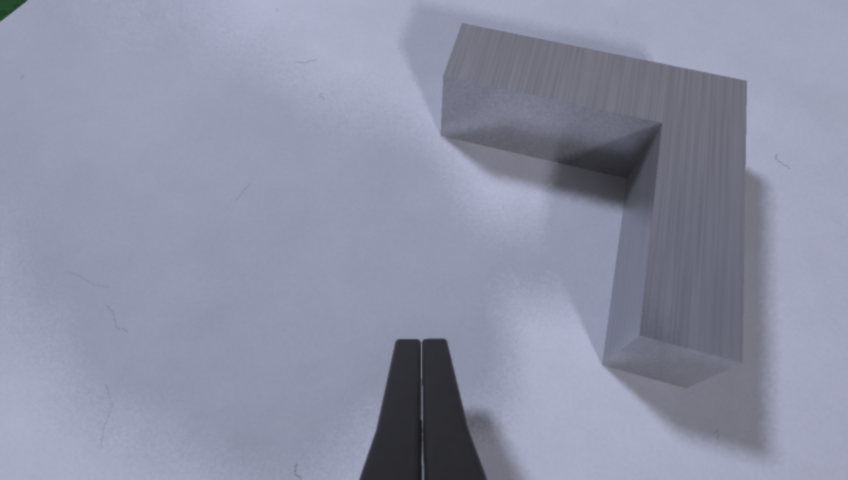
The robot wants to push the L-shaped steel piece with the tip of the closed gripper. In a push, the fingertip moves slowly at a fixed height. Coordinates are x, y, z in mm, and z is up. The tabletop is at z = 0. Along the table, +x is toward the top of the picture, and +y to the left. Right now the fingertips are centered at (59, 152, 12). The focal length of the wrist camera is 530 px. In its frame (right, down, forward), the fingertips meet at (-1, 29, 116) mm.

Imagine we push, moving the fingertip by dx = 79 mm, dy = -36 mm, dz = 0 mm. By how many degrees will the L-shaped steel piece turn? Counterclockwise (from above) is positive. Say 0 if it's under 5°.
-23
